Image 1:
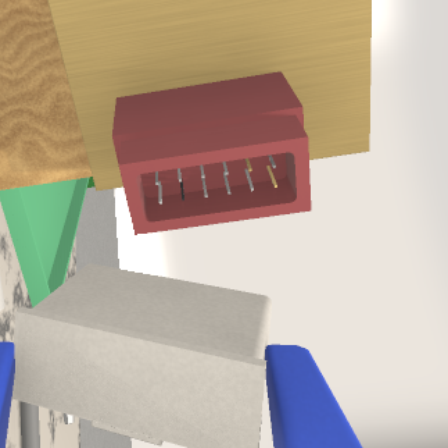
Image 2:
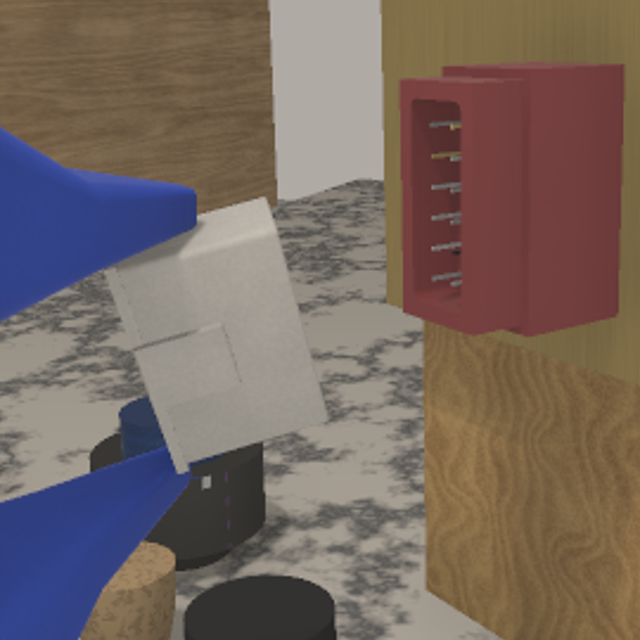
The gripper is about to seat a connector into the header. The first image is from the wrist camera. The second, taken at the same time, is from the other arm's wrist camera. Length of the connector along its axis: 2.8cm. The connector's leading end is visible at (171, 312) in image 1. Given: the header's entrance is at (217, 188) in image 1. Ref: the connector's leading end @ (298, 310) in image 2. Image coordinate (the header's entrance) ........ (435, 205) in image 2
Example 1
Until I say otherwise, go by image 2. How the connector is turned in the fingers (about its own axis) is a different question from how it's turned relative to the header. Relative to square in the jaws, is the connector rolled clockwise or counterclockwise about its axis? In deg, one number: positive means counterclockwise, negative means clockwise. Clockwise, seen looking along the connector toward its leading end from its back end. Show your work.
Across its leading end, its midline runs from (270, 209) to (323, 402)
Square in the fingers, that would run from (269, 207) to (324, 405)
So it's rolled about 4° clockwise
=> -4

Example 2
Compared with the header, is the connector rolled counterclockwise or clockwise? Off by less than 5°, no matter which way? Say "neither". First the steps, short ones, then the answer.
Across its leading end, its midline runs from (270, 209) to (323, 402)
Matched to the header, that would run from (268, 203) to (326, 411)
So it's rolled about 10° clockwise
=> Clockwise

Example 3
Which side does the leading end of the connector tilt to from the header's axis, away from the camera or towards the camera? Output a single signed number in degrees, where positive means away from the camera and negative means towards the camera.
-28

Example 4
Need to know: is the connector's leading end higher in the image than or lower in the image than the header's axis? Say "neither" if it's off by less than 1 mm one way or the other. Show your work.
Leading end at (298, 310), header at (435, 205)
Gap along the axis ≈ 34.0 mm
Pushed straight in, it lands at (452, 281)
Its miss has a component of 77.9 px down in the image
Scale that way ≈ 5.27 px/mm
Offset = 77.9 / 5.27 = 14.8 mm
=> Lower

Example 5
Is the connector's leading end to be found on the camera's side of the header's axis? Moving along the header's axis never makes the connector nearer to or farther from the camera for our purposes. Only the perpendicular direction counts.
Yes
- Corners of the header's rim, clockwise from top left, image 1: (135, 174), (294, 151), (297, 201), (145, 222)
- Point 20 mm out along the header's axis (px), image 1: (228, 239)
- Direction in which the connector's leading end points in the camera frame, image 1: [0.30, -0.05, 0.95]
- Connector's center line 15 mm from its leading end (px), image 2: (213, 335)
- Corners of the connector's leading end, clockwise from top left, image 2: (265, 193), (276, 226), (330, 424), (317, 381)
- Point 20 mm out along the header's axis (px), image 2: (348, 217)
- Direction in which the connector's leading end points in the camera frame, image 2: [0.95, -0.27, 0.12]
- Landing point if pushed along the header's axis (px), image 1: (165, 211)
